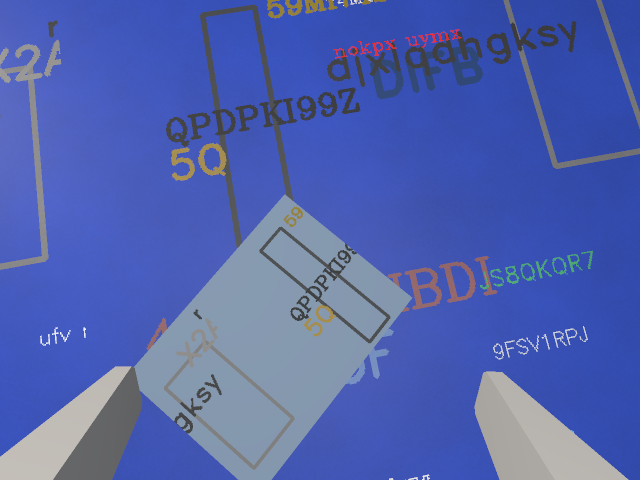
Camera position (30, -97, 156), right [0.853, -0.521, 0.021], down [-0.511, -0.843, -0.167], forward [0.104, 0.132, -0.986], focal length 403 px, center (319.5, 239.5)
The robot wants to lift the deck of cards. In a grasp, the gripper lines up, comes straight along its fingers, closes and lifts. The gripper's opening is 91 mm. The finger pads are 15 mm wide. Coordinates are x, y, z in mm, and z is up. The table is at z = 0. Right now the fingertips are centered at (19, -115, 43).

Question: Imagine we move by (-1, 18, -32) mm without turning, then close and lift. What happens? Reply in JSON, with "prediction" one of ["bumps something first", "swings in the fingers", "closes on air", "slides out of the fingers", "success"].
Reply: {"prediction": "bumps something first"}
